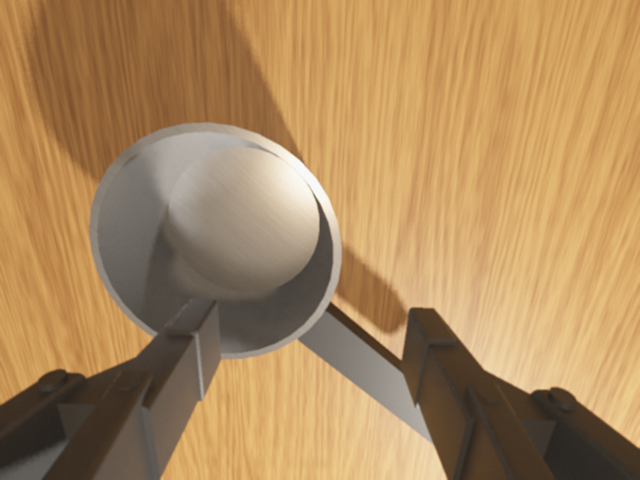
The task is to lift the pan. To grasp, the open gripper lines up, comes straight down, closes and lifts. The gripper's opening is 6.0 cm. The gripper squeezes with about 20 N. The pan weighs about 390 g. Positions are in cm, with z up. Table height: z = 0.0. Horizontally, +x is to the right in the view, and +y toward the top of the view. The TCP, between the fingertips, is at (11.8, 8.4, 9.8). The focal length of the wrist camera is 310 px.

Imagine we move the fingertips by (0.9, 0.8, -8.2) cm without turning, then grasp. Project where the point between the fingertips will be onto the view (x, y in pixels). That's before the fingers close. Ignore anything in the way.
(331, 235)

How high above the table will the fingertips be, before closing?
1.6 cm

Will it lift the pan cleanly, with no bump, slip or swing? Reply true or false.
true

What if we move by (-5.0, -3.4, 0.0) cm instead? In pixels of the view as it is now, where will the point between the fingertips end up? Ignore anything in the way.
(174, 415)

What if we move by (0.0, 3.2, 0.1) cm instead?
(311, 241)

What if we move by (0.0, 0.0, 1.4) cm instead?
(311, 363)

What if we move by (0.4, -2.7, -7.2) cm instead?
(323, 300)

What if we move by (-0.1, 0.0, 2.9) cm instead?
(305, 407)

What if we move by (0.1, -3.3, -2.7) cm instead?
(316, 361)

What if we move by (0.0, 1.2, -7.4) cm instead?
(315, 234)

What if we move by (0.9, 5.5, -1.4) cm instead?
(342, 158)
